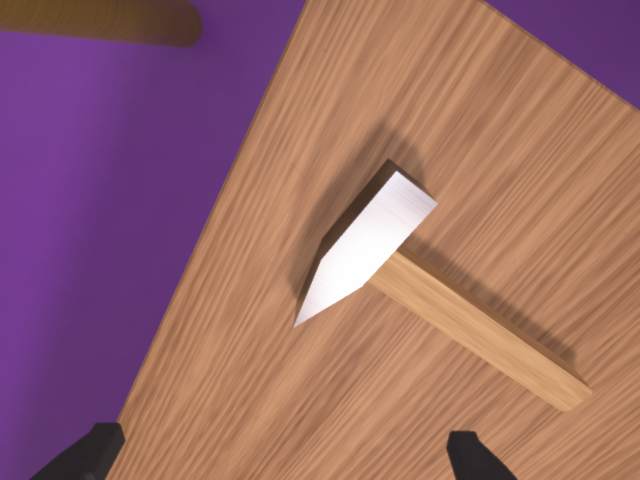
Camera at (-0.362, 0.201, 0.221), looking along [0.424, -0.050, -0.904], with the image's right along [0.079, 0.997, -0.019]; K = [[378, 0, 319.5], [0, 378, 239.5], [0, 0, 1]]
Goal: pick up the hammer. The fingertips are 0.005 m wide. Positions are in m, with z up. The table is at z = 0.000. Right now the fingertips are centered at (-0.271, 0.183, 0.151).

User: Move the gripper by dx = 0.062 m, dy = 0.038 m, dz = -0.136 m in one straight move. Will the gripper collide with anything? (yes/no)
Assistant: yes

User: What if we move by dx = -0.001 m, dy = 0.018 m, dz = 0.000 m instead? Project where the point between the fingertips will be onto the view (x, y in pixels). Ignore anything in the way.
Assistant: (352, 431)

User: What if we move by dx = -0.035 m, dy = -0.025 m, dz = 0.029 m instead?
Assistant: (91, 455)
